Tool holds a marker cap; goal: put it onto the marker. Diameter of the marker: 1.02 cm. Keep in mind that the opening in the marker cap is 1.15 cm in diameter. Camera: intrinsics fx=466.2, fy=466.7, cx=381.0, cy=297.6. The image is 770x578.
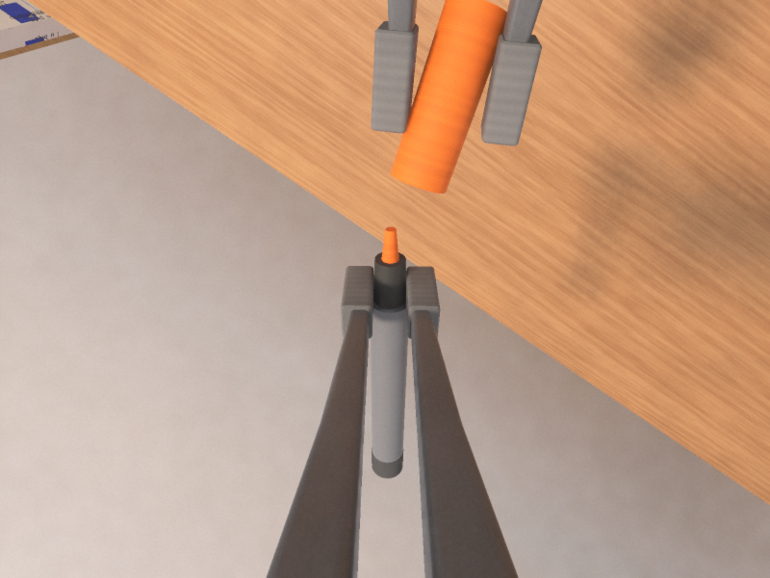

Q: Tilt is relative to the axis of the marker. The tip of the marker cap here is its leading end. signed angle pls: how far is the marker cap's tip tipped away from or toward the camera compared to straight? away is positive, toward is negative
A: -14°
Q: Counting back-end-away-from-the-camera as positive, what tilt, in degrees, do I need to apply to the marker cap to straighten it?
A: -14 degrees
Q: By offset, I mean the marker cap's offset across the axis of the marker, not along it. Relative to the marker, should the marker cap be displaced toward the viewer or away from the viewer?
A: Away from the viewer
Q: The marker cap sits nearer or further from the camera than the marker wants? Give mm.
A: Nearer, 4.4 mm.
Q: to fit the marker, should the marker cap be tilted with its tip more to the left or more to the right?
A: right
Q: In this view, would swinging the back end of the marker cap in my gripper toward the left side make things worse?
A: No
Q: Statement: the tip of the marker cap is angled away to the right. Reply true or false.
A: false
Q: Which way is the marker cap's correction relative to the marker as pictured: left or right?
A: Left
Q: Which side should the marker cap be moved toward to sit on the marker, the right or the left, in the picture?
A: left
